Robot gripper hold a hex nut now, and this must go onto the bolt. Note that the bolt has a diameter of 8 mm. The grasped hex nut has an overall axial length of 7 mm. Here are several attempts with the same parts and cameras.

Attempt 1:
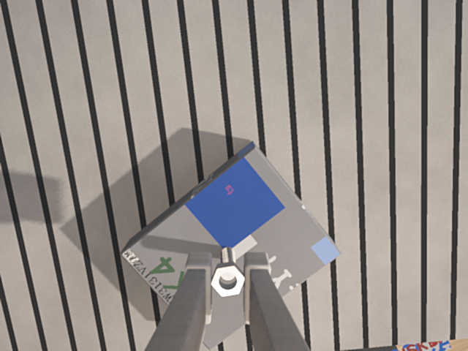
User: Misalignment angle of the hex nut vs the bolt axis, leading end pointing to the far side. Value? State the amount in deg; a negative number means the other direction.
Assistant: 4
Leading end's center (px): (227, 275)
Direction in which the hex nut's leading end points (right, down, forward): [-0.04, -0.14, 0.99]

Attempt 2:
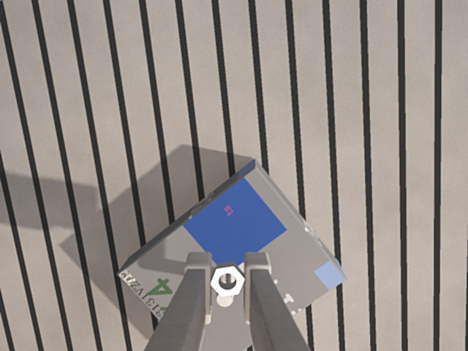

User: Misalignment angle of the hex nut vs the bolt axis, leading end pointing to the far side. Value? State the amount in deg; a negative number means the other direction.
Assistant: 1
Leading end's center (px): (227, 274)
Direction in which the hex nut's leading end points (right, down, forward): [-0.01, -0.19, 0.98]

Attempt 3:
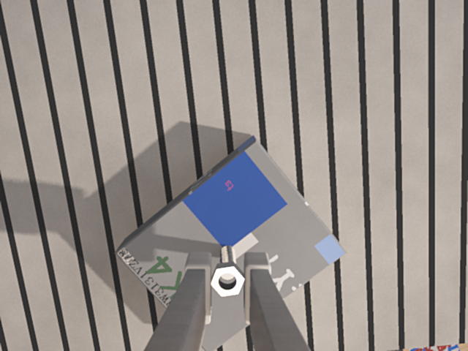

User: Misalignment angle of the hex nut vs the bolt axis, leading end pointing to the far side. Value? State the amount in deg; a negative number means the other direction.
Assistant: 0
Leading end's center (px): (227, 274)
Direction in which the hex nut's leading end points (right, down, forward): [-0.01, -0.19, 0.98]
